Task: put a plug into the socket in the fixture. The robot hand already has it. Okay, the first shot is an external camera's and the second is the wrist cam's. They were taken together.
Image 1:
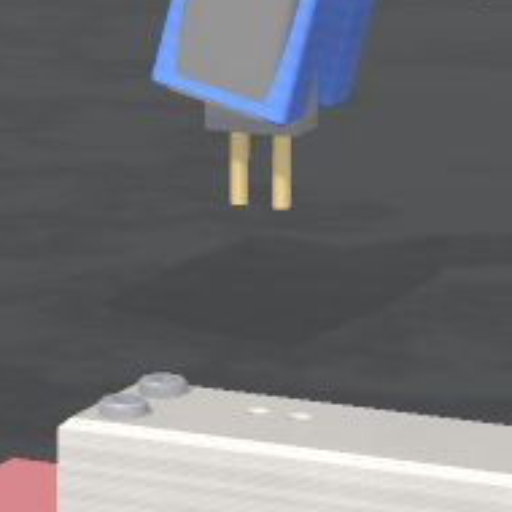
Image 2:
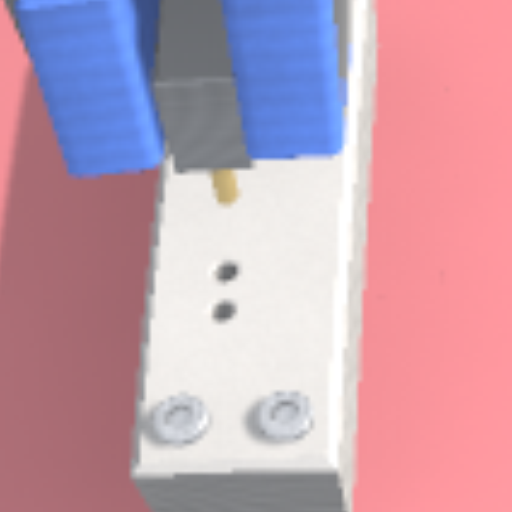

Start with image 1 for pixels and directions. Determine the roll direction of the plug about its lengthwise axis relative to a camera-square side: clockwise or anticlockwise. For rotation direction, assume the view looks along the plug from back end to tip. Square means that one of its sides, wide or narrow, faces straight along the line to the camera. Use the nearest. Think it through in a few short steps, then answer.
Across its tip, its midline runs from (231, 202) to (289, 207)
Square to the camera, that would run from (229, 205) to (291, 205)
So it's rolled about 22° clockwise
So: Clockwise
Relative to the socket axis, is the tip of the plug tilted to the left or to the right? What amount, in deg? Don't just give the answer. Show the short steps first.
Tip at (260, 205)
10 mm back along its center line: (260, 117)
If it were straight, that would be at (262, 117)
The difference has a component of 1.9 px to the left
At about 8.96 px/mm, that's 1.9 / 8.96 = 0.2 mm
Its back end leans asin(0.2 / 10) = 1° that way, so its tip points to the right
So: Right, 1 degree
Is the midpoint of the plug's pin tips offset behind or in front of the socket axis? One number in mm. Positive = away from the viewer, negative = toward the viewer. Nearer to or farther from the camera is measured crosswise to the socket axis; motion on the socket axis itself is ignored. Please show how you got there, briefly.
Image 1: tip at (260, 205), socket at (277, 414)
Image 2: tip at (228, 173), socket at (222, 290)
Let g be the gap along the axis, d the offset away from image 1's camera, and s the offset to the right in image 1
s ≈ -2.7 mm
In image 1 it looks 23.1 mm out along the axis: 0.97 g + 0.26 d = 23.1
In image 2 it looks 3.6 mm across the axis (right is positive): -1.0 d - 0.09 s = 3.6
Solving: g = 24.7 mm, d = -3.4 mm
So: -3.4
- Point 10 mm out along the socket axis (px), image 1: (280, 328)
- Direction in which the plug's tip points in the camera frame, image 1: [-0.02, 0.99, 0.12]
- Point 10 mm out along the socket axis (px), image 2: (207, 244)
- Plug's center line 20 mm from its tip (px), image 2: (201, 43)
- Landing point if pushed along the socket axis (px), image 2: (262, 298)
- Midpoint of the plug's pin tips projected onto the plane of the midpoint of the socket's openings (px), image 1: (254, 421)
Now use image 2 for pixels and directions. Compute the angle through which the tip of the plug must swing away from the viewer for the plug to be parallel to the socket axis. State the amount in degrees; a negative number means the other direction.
-1
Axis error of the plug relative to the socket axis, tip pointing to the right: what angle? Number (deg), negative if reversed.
-2
